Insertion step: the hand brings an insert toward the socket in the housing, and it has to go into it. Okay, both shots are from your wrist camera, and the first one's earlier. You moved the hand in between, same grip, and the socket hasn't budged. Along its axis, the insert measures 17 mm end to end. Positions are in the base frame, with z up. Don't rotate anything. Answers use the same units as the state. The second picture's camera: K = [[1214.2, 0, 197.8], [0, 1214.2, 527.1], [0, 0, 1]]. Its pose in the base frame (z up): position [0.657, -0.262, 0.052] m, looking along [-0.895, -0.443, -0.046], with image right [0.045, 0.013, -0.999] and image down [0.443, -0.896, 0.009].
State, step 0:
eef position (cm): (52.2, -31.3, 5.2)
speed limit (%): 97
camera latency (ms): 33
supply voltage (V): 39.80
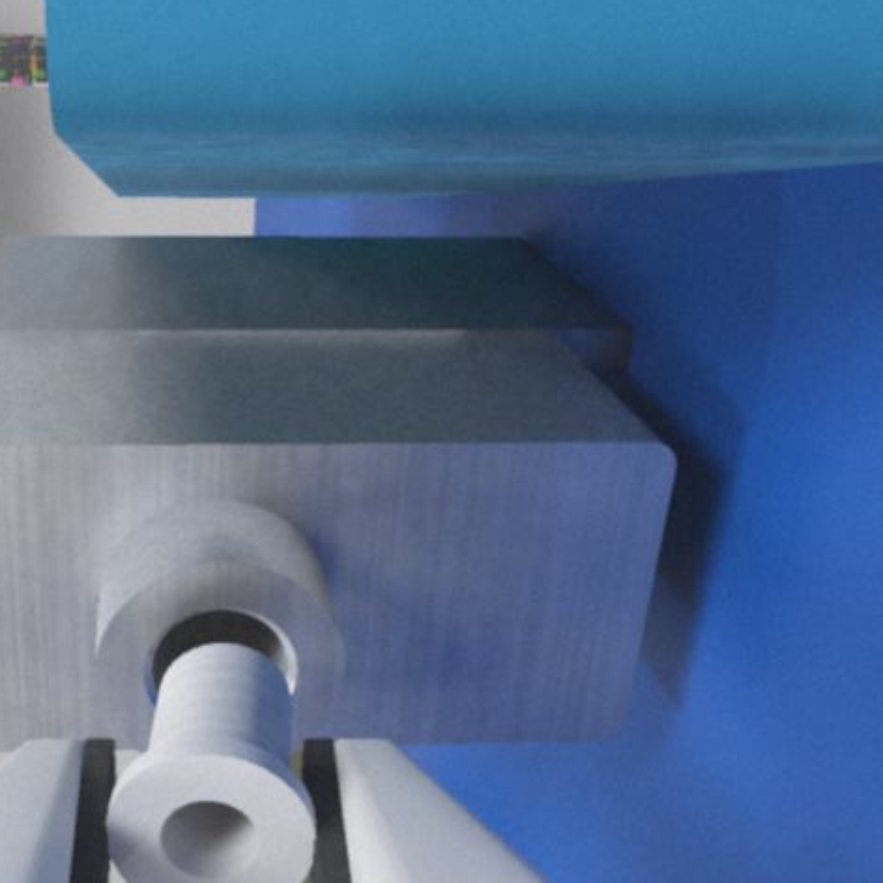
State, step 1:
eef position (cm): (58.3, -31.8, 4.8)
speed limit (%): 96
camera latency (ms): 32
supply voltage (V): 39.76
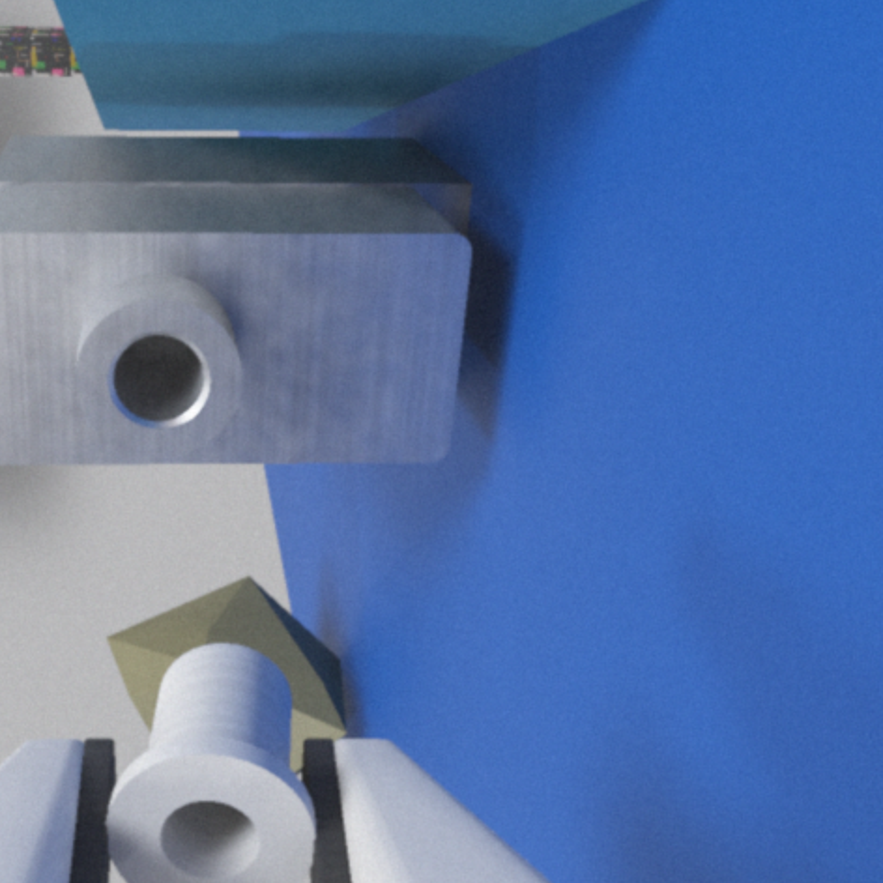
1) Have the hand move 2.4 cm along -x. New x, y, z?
(55.9, -31.8, 4.8)

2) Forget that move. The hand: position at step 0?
(52.2, -31.3, 5.2)
